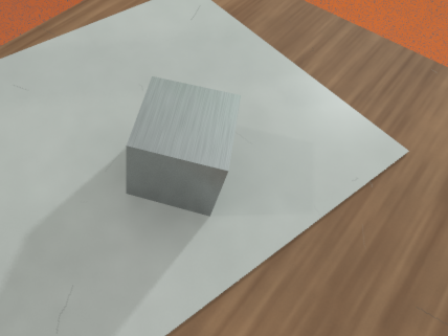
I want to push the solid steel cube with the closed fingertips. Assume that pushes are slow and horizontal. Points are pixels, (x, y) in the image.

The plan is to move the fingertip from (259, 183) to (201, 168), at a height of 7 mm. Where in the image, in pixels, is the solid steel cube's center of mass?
(181, 146)

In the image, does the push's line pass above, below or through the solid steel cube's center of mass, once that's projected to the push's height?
Through it

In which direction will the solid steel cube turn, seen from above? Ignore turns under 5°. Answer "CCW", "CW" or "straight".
straight
